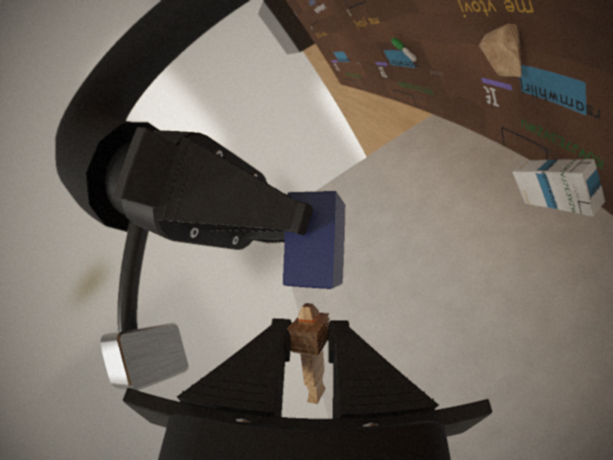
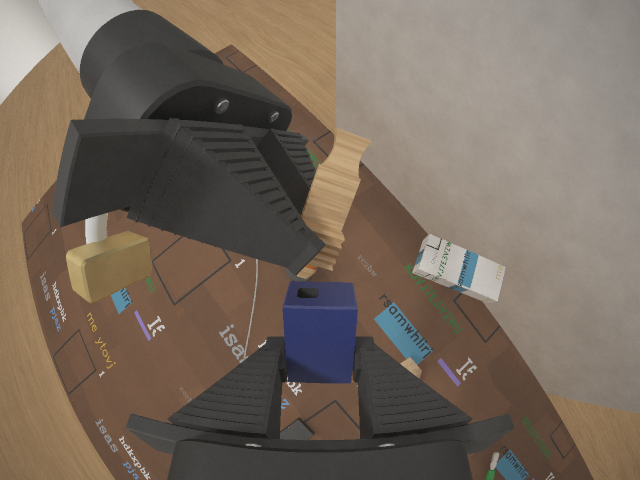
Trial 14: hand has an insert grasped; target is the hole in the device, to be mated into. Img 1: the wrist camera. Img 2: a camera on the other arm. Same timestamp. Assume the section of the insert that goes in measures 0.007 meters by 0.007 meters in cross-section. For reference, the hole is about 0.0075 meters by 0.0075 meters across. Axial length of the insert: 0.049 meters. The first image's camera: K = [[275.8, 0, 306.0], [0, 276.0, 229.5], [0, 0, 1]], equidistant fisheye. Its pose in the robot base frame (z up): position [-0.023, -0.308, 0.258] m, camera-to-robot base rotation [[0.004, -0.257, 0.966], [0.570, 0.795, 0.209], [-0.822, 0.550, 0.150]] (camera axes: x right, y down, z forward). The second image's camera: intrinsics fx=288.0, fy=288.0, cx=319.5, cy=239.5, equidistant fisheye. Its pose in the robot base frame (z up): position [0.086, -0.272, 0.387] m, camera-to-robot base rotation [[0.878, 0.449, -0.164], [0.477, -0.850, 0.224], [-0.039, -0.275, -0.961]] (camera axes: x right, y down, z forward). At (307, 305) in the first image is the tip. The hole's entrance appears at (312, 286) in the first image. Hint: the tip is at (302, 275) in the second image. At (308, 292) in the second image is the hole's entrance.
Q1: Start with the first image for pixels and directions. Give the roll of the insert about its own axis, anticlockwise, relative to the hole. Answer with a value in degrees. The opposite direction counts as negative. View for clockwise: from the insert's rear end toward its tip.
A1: 6
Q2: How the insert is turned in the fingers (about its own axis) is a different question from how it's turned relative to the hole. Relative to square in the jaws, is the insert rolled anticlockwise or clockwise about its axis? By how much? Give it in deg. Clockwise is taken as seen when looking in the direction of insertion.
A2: 20° anticlockwise
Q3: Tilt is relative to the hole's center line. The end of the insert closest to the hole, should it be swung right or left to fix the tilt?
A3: It should be swung right.
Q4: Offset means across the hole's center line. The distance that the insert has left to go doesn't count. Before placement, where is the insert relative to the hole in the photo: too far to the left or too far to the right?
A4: It's too far to the left.
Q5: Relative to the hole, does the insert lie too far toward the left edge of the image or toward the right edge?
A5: It lies too far toward the left edge.
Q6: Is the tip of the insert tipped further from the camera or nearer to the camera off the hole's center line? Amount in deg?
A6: 18° nearer
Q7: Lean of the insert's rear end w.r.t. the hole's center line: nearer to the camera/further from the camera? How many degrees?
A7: 18° further
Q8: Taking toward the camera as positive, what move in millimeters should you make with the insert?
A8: -1.6 mm
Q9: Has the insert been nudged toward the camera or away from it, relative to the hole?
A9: Toward it
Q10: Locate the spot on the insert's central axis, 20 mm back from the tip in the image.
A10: (311, 346)
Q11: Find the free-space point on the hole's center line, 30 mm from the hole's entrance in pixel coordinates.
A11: (308, 358)
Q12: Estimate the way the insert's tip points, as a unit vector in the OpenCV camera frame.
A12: [-0.09, -0.98, -0.19]
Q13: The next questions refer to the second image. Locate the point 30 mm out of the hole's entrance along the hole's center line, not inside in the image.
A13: (307, 209)
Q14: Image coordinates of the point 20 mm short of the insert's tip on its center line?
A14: (321, 221)
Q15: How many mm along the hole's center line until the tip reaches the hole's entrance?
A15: 7.3 mm
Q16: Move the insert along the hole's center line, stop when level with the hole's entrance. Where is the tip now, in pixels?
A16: (302, 293)
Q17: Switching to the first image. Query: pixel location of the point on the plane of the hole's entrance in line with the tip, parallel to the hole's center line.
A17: (308, 286)
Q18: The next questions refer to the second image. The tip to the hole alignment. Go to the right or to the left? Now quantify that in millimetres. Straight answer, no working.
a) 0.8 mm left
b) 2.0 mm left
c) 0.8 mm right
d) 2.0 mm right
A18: d
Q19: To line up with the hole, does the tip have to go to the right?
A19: yes
